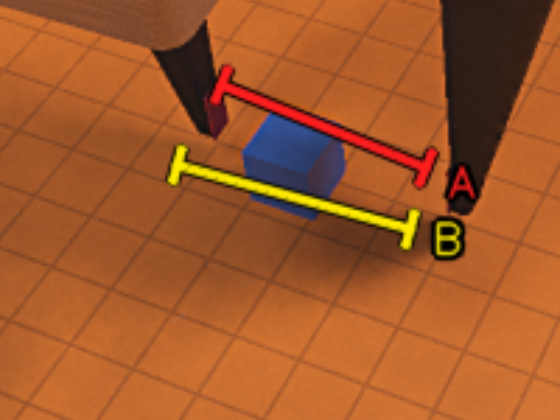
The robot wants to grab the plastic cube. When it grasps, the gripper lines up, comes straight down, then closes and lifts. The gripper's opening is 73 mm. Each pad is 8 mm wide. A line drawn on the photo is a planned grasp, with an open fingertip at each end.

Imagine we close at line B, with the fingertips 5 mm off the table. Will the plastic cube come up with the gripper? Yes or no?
Yes
